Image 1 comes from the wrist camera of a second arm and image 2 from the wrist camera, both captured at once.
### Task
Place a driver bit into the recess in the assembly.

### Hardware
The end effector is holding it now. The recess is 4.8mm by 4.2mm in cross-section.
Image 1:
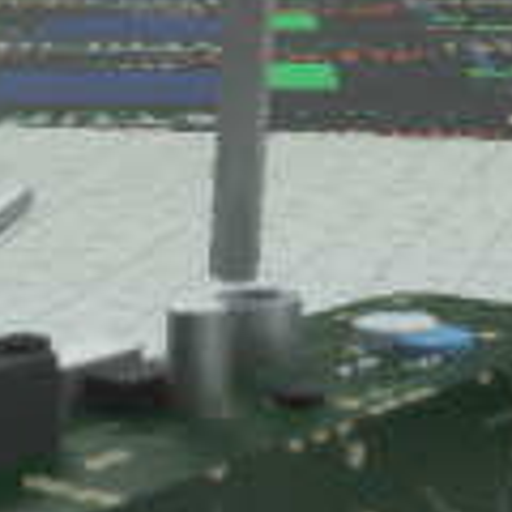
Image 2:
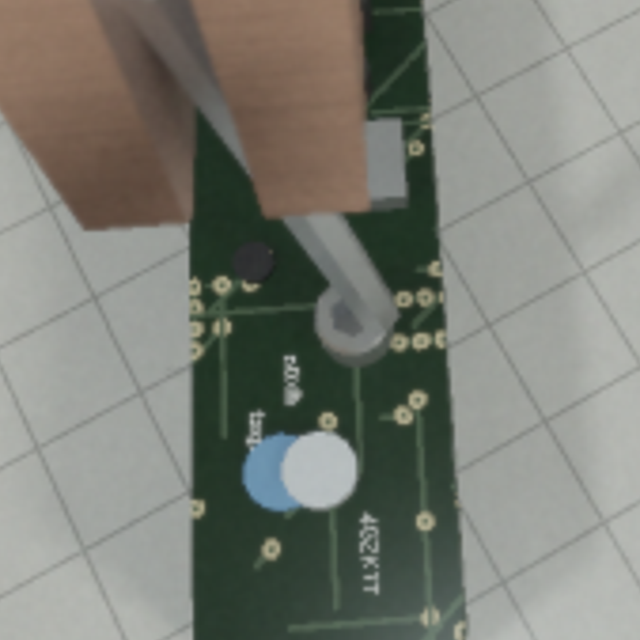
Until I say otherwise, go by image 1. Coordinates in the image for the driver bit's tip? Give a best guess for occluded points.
(233, 279)
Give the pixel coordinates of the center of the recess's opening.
(256, 295)
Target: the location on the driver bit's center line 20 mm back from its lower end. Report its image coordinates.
(246, 53)
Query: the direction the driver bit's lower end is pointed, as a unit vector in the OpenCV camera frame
[-0.08, 0.94, 0.32]
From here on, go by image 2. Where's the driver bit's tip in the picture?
(379, 313)
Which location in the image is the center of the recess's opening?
(351, 315)
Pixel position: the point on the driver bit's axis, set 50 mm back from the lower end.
(271, 154)
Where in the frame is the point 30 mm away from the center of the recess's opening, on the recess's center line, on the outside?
(321, 229)
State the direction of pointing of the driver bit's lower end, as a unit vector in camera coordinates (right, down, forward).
[0.11, 0.35, 0.93]
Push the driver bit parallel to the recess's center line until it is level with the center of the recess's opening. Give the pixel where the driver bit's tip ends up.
(380, 316)
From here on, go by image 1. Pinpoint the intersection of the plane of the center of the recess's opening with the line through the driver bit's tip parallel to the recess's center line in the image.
(233, 290)
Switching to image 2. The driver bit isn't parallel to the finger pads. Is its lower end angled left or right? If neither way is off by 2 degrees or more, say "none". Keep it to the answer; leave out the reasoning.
right
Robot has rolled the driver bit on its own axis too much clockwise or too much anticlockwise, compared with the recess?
anticlockwise
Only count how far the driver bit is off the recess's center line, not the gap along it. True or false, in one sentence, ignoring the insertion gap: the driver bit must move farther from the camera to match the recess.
True, it must move farther from the camera.
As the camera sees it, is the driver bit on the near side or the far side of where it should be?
the near side
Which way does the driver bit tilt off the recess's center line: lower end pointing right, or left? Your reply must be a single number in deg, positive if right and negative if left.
+5.1
